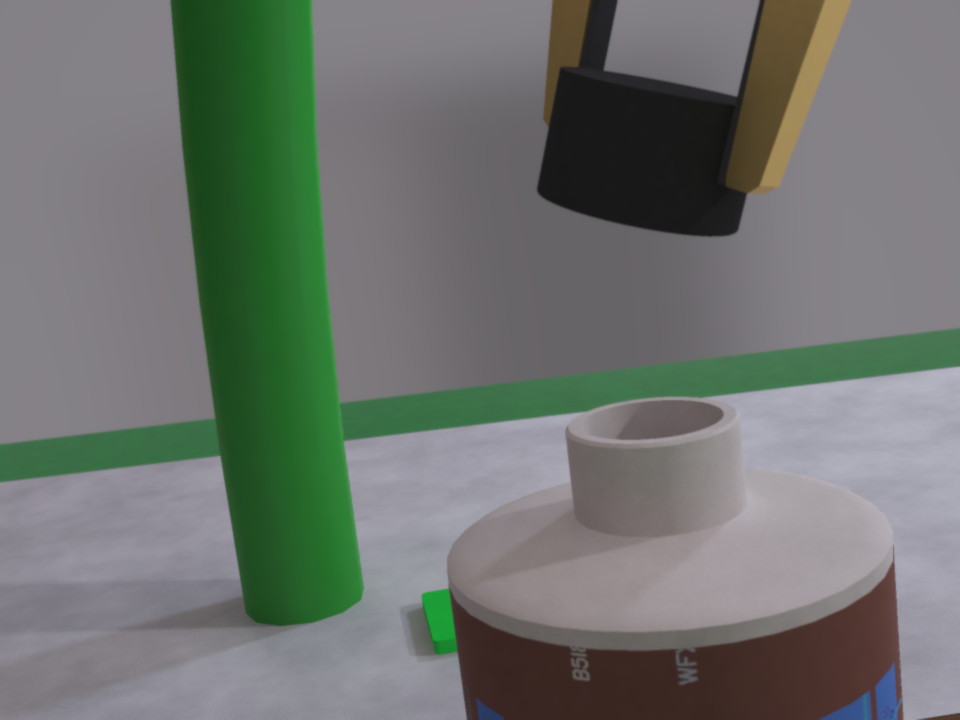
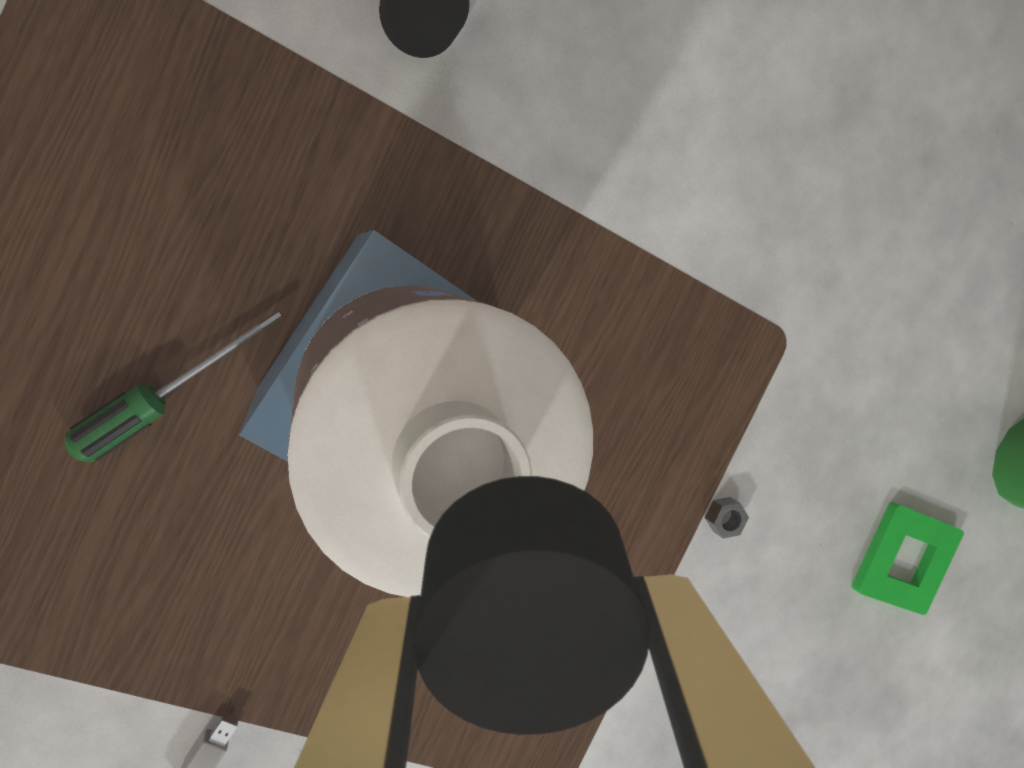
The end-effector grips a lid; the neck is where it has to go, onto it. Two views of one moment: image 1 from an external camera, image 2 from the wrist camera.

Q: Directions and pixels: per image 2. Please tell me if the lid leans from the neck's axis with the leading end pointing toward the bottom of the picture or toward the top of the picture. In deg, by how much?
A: 12° up
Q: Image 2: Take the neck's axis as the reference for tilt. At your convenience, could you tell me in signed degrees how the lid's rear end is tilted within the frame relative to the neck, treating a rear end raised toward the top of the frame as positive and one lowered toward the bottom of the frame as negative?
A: -12°
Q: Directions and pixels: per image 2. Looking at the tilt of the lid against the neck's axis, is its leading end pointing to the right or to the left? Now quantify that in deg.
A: 13° right
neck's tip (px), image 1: (651, 418)
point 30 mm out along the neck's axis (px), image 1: (635, 250)
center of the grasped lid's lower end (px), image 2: (525, 561)
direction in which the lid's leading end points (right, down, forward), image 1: [-0.17, 0.94, 0.29]
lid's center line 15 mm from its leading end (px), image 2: (530, 619)
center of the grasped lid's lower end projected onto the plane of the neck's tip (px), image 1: (656, 412)
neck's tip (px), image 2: (467, 482)
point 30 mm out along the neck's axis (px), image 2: (501, 532)
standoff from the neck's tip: 36.5 mm
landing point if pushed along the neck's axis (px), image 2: (478, 494)
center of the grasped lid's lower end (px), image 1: (636, 210)
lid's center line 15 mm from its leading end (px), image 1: (655, 124)
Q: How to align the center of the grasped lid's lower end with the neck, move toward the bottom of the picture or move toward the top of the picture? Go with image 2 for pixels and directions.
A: up
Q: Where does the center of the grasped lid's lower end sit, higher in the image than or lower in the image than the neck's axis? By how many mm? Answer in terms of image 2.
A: 3.2 mm lower
